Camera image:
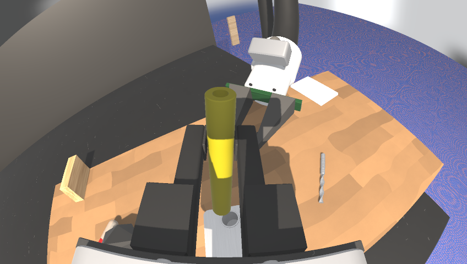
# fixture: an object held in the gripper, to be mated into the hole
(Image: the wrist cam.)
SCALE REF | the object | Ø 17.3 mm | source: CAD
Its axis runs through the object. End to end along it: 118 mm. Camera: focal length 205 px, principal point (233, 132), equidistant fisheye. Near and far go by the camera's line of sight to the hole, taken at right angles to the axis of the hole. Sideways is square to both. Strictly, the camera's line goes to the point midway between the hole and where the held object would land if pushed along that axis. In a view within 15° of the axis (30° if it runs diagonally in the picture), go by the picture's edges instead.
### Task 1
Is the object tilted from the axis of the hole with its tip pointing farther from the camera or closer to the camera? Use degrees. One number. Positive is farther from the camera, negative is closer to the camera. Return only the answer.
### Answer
0

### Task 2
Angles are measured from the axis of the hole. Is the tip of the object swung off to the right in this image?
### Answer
No.

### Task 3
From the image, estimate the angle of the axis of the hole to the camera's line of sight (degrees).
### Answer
23°

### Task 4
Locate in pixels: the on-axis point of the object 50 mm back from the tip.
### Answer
(221, 174)

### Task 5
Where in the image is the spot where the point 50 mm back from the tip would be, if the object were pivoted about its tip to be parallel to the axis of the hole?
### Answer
(206, 181)

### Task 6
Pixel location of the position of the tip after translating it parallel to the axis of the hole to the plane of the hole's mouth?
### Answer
(229, 221)

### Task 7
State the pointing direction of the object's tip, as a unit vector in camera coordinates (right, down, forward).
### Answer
[-0.03, 0.78, 0.63]

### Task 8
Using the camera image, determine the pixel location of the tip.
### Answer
(221, 207)

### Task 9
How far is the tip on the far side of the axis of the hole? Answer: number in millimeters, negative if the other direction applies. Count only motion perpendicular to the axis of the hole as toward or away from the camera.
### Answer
-2.7

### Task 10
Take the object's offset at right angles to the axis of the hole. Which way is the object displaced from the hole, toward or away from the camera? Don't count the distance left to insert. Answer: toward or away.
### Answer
toward

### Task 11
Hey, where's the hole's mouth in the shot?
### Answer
(229, 218)

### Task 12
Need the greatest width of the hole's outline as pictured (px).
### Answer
16 px

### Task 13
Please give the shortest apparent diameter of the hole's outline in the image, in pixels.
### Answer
15 px

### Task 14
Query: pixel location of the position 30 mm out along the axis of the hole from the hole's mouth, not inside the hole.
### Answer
(224, 208)

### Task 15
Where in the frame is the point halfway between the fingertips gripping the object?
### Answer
(220, 133)
